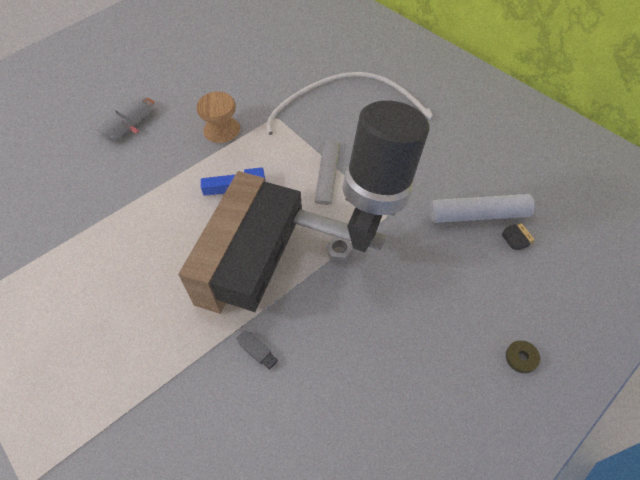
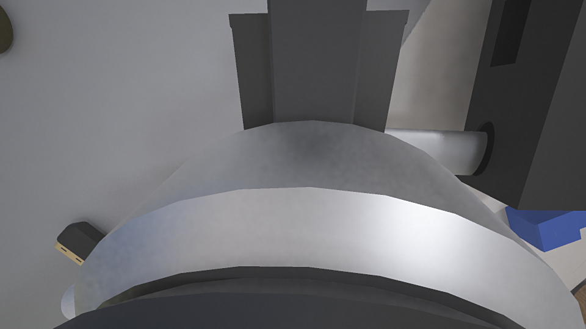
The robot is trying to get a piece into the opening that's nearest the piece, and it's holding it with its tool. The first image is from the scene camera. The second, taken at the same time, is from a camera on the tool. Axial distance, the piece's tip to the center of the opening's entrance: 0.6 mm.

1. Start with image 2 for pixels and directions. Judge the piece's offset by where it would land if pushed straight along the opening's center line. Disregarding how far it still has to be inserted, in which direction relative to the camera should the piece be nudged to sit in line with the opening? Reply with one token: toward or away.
toward

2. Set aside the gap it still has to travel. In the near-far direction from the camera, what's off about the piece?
It's too far from the camera.

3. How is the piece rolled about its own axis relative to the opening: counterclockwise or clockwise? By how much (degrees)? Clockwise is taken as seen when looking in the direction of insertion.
clockwise, 7.0°

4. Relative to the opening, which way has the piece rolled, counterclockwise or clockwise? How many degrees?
clockwise, 7.0°

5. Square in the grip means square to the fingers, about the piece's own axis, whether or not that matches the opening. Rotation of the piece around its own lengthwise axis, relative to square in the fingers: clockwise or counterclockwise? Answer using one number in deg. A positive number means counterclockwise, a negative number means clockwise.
5.0

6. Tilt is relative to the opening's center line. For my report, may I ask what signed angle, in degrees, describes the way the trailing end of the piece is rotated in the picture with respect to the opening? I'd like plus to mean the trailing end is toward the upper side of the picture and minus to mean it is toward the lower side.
+1.9°

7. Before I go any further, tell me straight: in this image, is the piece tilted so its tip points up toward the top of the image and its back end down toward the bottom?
No
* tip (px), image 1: (297, 216)
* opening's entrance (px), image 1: (295, 217)
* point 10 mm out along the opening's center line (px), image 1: (304, 220)
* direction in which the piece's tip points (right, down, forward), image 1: [-0.93, -0.29, 0.23]
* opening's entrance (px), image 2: (480, 148)
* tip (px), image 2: (476, 154)
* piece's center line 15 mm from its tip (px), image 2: (443, 153)
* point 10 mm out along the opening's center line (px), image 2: (458, 148)
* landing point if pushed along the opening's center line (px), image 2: (477, 154)
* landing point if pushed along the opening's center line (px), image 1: (296, 216)
